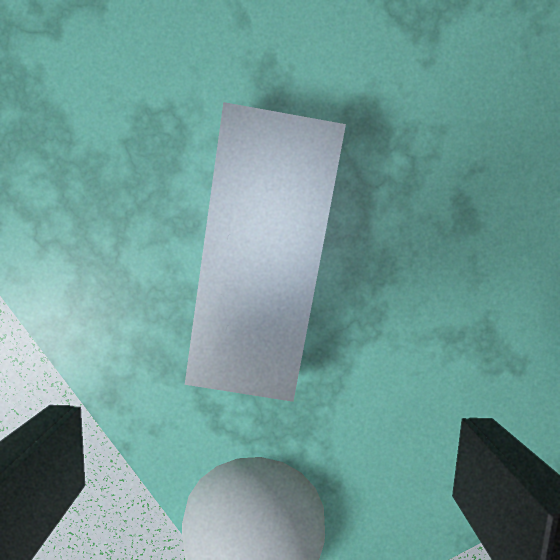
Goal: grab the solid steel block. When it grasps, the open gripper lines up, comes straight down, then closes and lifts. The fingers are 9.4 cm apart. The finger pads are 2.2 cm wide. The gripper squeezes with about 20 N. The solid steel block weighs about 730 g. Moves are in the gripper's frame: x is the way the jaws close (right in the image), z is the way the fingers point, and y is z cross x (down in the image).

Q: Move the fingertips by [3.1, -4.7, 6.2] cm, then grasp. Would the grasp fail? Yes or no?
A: Yes

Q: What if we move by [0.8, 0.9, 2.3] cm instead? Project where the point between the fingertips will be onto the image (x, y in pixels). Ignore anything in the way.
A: [296, 432]

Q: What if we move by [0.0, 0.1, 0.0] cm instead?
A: [270, 456]

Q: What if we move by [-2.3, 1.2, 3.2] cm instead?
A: [204, 422]

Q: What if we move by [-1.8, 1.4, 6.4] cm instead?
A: [230, 388]

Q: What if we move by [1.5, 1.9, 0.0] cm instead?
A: [325, 521]

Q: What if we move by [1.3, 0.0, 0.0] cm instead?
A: [322, 453]

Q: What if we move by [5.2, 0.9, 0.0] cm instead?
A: [470, 490]

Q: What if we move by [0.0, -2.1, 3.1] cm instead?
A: [274, 334]
